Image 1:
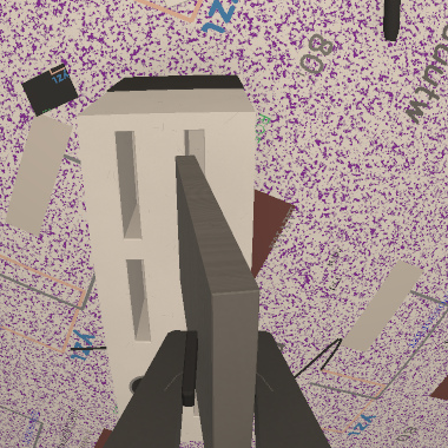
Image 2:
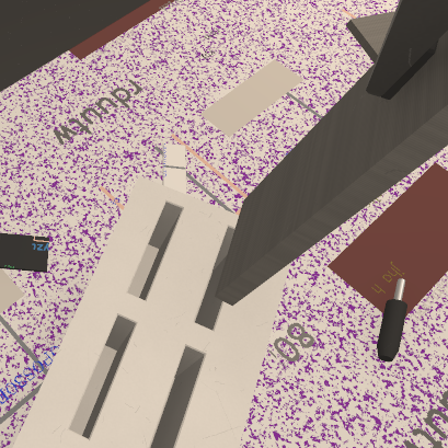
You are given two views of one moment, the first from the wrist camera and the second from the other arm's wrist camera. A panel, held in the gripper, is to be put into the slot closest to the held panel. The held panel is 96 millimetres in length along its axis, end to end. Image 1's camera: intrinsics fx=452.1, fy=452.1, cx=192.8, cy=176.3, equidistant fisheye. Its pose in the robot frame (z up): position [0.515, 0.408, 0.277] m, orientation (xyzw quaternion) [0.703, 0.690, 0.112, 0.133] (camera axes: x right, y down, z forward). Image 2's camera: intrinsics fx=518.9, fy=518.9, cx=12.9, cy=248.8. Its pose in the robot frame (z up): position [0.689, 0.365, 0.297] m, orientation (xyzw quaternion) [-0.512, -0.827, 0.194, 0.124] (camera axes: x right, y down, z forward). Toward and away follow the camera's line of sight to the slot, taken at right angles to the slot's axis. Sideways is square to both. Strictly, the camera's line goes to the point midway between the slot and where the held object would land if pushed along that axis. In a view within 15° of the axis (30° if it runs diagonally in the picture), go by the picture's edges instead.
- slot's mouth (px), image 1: (195,187)
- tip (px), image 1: (186,219)
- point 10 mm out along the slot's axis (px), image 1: (194,197)
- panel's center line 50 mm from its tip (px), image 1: (202,286)
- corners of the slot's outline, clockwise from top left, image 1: (184,130), (203,130), (205,239), (187,239)
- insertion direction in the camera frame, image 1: [0.03, -0.34, 0.94]
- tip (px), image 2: (238,249)
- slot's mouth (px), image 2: (221,275)
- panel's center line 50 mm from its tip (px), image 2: (338,158)
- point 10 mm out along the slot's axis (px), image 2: (230,264)
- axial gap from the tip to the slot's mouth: 24.5 mm
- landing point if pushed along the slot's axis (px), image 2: (213,278)
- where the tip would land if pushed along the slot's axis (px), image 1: (189,193)
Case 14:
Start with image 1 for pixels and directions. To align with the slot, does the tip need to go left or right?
right
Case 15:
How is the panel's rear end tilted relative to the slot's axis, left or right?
right
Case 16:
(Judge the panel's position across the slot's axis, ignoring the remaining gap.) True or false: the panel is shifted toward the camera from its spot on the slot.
False
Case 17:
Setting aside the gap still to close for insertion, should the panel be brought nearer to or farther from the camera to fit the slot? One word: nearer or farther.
nearer
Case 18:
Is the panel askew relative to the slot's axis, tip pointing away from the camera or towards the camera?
away
